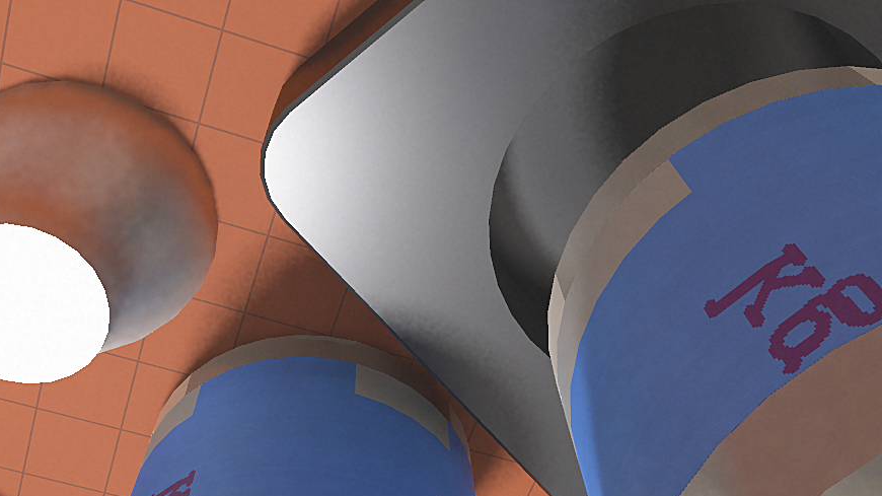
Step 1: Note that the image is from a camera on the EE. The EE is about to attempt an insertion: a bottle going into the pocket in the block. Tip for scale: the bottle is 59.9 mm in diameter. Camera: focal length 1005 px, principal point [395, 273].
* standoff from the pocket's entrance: 2.45 cm
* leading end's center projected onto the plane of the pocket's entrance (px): [728, 221]
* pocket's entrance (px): [703, 220]

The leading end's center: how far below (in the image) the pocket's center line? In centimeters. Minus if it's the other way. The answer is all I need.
0.02

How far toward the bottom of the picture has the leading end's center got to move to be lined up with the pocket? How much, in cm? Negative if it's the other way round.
-0.02

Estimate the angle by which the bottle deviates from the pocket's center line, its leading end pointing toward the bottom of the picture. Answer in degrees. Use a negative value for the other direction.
0.0
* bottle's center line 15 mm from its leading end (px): [840, 369]
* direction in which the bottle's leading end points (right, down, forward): [-0.02, -0.45, 0.89]
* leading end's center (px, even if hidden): [789, 302]
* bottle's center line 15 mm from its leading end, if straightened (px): [839, 369]
